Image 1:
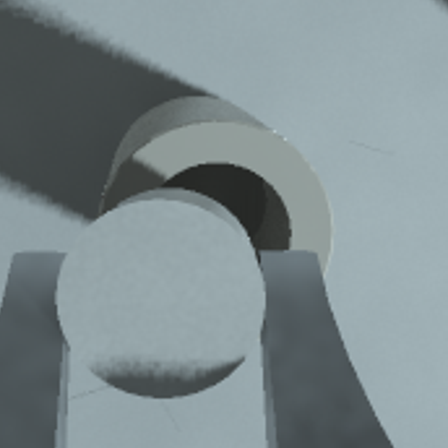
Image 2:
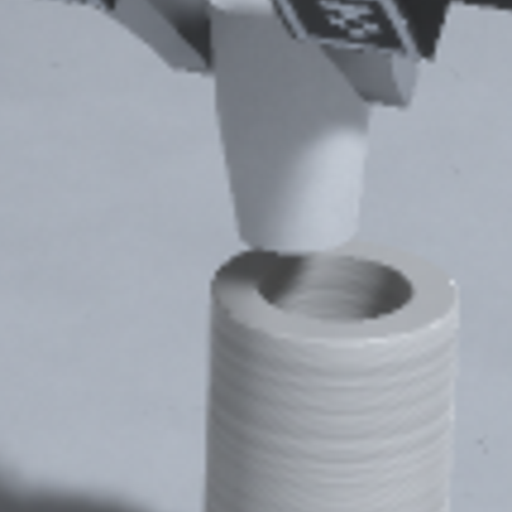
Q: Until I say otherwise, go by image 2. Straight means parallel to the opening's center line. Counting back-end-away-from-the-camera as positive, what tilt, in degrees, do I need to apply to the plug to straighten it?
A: -3 degrees

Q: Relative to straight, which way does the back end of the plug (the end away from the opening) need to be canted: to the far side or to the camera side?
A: Camera side

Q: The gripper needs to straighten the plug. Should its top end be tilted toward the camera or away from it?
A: toward

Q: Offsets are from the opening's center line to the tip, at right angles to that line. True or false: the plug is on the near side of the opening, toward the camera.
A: False

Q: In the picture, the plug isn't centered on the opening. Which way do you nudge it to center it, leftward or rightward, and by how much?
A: Rightward, 5.0 mm

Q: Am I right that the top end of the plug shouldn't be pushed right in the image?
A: No

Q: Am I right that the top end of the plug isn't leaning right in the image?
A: Yes
